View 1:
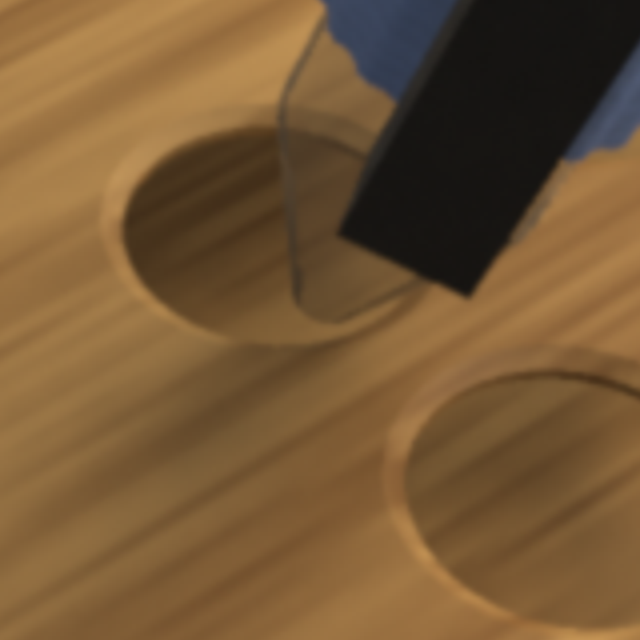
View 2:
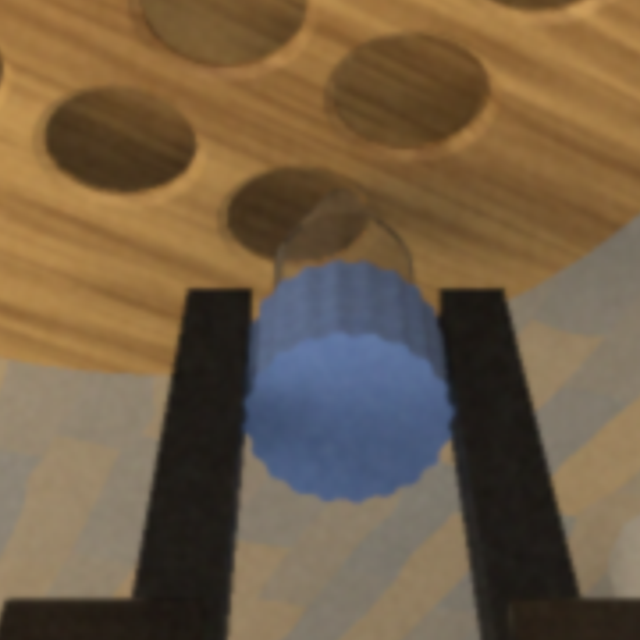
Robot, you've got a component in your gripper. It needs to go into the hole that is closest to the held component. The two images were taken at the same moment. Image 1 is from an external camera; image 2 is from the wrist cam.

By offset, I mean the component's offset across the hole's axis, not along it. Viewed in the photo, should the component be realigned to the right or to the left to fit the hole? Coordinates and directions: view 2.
Left

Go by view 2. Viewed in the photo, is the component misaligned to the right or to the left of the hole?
Right

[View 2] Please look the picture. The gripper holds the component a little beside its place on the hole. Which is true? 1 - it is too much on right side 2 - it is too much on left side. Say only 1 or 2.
1

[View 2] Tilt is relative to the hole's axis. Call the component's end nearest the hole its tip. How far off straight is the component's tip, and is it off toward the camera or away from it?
16°, away from the camera

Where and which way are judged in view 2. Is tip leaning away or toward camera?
away

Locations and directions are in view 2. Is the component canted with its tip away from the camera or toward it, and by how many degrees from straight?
Tip away from the camera, 16°

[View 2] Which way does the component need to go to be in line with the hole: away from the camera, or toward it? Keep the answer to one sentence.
It needs to go away from the camera.

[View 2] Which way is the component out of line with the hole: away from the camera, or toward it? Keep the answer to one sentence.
It is out of line toward the camera.

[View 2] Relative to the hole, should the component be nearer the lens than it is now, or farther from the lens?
Farther
